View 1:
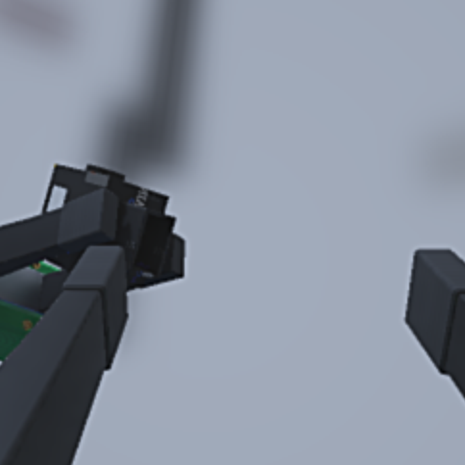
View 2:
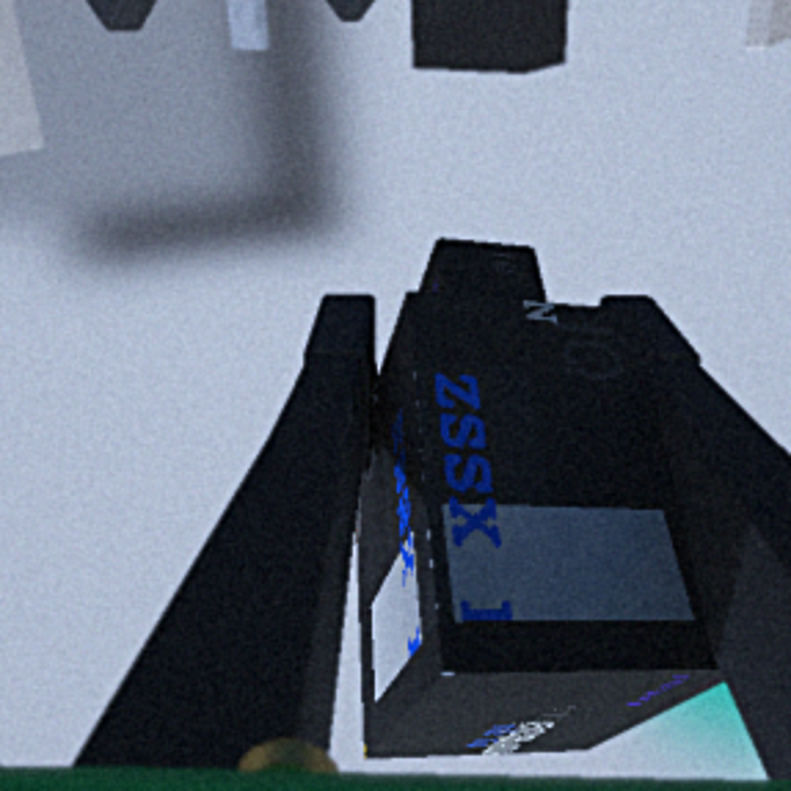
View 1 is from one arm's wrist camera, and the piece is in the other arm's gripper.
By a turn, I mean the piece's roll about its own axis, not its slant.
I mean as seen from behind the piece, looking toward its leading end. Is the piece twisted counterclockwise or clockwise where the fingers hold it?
Clockwise

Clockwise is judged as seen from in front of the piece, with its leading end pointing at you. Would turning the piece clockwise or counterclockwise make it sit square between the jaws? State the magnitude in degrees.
13° clockwise

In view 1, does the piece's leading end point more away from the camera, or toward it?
Toward

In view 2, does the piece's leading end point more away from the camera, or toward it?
Away

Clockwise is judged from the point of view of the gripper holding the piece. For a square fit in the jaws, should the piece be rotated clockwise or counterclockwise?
Counterclockwise

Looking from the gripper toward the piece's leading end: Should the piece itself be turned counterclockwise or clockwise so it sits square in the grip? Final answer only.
Counterclockwise
